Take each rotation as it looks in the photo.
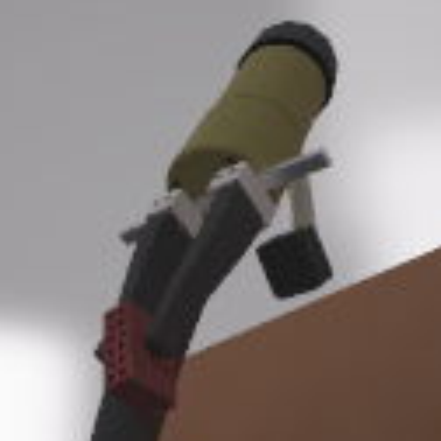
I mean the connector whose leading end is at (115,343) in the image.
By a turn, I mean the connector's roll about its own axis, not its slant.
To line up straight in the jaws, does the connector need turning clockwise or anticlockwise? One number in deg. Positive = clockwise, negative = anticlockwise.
13
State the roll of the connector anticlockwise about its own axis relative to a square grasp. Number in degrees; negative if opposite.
13
